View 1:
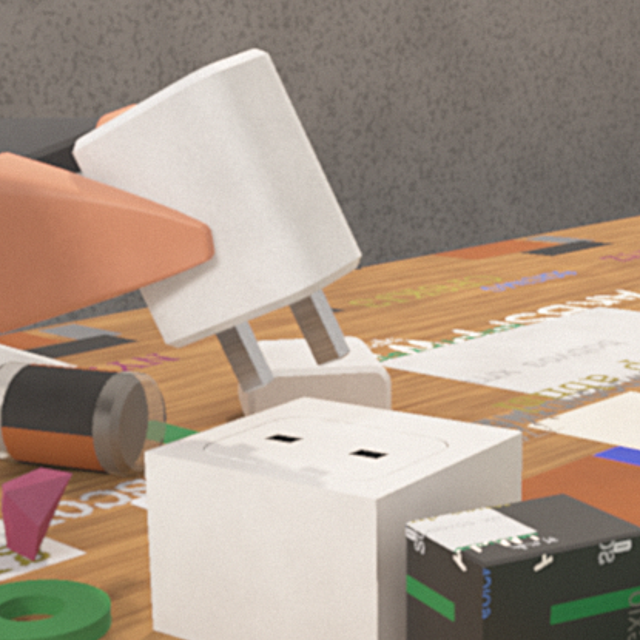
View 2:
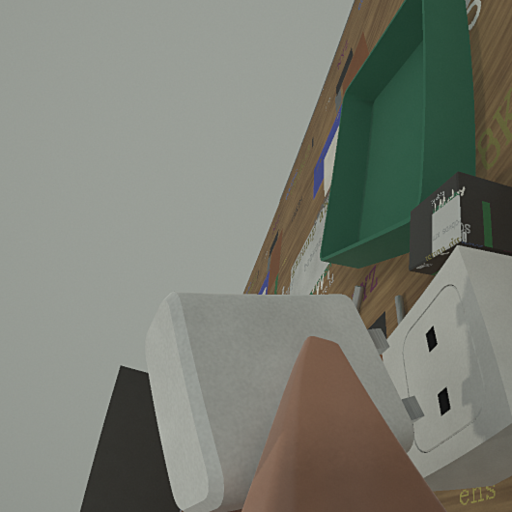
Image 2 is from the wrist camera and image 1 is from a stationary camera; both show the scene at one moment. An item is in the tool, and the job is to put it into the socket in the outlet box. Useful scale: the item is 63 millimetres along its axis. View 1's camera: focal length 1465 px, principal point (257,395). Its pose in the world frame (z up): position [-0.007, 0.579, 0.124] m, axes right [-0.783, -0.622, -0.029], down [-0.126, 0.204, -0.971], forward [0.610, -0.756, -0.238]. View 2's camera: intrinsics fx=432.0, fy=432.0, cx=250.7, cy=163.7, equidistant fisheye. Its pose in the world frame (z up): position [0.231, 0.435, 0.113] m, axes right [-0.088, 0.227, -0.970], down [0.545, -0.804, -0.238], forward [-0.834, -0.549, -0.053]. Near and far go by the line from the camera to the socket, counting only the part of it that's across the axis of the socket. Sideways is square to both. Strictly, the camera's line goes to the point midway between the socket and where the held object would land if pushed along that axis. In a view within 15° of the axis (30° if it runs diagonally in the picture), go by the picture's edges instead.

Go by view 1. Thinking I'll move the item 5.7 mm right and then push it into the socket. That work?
Not yet. Swing the item's back end 24 deg right and 5 deg towards the camera, pivoting on its leading end. Then make that move, and push it straight in.
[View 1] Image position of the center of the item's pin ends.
(296,374)
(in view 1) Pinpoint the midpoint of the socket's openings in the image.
(325,446)
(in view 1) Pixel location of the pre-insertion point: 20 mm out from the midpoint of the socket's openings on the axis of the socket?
(323,353)
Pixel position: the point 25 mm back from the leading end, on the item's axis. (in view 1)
(244,265)
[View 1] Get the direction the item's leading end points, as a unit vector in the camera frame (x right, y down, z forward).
[0.43, 0.89, 0.13]
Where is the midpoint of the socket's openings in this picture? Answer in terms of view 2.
(437,369)
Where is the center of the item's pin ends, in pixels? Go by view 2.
(398,374)
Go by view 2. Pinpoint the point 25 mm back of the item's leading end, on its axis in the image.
(326,388)
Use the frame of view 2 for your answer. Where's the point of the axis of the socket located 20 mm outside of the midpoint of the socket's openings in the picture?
(377,363)
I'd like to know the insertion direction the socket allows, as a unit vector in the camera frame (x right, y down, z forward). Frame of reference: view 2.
[0.97, 0.24, 0.05]
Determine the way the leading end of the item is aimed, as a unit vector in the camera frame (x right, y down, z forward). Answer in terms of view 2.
[0.87, 0.16, 0.46]
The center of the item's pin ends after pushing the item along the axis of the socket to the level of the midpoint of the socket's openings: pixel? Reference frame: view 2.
(446,377)
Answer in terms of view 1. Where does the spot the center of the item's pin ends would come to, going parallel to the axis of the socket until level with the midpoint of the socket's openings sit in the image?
(298,446)
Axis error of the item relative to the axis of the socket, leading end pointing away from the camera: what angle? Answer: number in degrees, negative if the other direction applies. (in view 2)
21
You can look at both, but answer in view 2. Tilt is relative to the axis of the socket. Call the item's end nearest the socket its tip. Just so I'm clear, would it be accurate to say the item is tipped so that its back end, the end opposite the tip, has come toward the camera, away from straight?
Yes
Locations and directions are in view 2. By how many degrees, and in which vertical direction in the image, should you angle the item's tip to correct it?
12° down
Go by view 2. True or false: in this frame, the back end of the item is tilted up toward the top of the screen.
False
